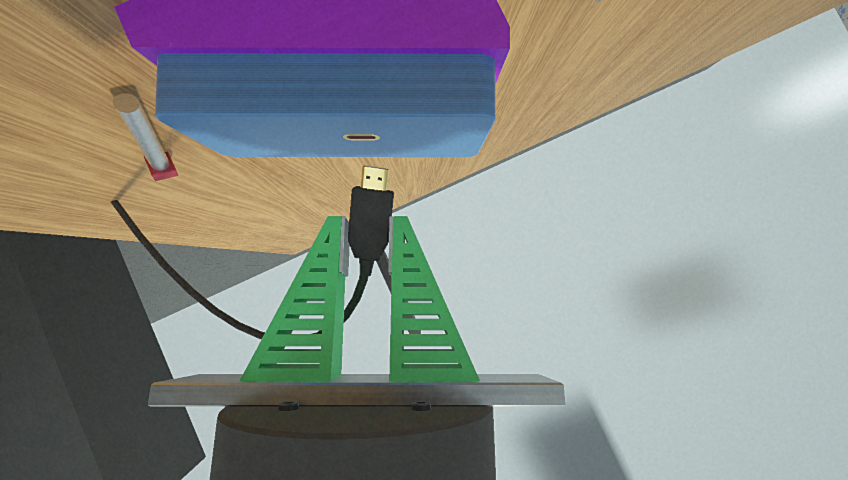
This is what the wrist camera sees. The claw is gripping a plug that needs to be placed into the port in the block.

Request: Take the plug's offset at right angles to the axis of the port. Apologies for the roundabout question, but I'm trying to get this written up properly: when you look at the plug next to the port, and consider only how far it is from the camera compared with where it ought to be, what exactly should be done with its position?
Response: Move it closer to the camera
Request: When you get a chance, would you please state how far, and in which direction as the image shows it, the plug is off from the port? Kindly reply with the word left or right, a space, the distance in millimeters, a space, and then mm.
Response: right 4.4 mm
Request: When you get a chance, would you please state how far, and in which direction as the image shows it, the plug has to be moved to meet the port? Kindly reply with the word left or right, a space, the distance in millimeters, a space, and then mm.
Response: left 4.4 mm
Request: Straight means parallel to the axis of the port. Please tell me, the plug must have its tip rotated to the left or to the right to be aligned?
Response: To the left.
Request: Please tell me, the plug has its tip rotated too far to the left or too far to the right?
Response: Too far to the right.
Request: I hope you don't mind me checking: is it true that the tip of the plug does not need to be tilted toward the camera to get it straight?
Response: Yes
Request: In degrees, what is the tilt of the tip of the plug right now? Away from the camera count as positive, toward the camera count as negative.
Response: -20°
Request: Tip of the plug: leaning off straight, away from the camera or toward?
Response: Toward
